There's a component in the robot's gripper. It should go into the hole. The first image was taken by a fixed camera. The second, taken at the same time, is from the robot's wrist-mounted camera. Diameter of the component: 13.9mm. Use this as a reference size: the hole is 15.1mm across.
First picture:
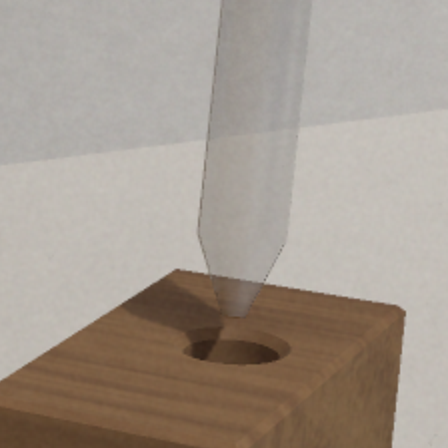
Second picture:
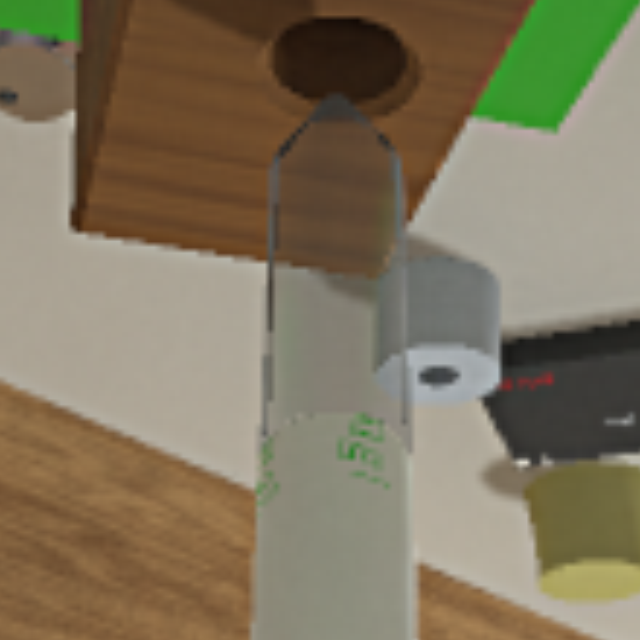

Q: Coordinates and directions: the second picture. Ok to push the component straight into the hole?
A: Not yet. Swing the component's rear end 22 degrees farther from the camera, pivoting on its tip. Then guide it straight in.
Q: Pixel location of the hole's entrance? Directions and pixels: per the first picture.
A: (231, 345)
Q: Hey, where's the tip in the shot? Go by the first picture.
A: (233, 317)
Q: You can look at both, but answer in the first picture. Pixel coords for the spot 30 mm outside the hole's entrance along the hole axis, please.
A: (245, 157)
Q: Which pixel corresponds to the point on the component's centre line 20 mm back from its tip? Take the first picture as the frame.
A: (246, 189)
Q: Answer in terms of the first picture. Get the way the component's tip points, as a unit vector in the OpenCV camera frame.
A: [-0.10, 0.99, 0.00]
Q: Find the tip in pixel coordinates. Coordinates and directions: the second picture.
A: (337, 108)
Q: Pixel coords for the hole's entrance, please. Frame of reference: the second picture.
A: (338, 73)
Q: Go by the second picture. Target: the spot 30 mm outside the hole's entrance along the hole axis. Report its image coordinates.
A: (337, 325)
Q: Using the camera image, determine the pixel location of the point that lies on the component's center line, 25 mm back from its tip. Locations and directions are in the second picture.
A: (336, 255)
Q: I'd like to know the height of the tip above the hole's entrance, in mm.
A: 5
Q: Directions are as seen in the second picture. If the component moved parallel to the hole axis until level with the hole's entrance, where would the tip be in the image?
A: (337, 71)
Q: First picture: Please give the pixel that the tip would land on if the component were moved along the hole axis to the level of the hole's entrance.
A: (231, 344)
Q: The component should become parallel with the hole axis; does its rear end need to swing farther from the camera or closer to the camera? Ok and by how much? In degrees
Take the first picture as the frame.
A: 22 degrees closer
